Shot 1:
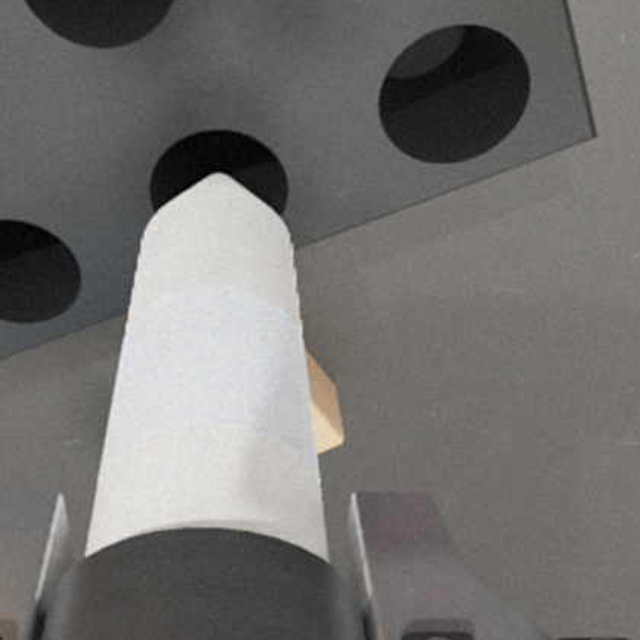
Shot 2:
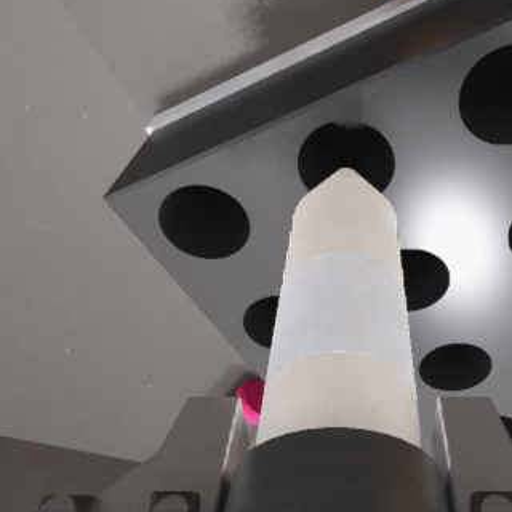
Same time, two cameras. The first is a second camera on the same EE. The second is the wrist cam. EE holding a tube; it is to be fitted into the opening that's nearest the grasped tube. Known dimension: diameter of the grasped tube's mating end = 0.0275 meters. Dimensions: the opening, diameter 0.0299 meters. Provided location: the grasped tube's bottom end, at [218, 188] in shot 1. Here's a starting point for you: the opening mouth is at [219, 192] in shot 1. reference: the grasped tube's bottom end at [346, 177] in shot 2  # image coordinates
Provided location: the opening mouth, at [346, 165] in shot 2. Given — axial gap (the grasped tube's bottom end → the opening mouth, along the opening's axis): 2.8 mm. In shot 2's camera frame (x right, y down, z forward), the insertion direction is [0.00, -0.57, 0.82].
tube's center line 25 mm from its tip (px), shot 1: [216, 255]
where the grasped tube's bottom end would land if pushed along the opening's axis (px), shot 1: [219, 181]
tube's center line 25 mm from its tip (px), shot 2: [344, 226]
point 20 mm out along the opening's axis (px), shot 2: [345, 200]
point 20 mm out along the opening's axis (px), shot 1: [217, 245]
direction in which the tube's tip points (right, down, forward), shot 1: [0.00, -0.54, 0.84]
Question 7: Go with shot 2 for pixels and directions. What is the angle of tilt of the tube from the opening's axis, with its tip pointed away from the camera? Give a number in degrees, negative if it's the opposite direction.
-1
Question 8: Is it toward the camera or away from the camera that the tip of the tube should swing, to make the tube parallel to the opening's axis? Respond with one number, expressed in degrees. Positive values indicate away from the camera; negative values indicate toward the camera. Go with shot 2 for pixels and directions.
1
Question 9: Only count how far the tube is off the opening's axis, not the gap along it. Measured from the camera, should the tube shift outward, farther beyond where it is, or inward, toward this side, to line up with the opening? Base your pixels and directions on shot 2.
Inward
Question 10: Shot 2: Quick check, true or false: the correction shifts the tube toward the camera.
True
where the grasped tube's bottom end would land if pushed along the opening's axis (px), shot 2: [346, 173]
